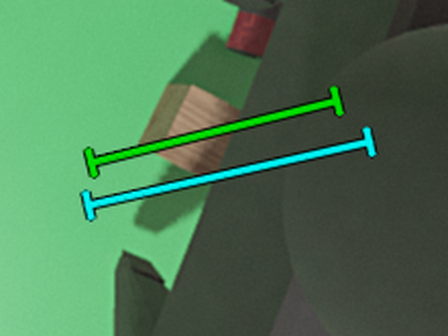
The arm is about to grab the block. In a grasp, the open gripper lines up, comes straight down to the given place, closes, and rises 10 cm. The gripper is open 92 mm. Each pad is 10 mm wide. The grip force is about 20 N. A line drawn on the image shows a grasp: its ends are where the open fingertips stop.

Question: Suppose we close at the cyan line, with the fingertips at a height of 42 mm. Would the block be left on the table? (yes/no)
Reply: yes
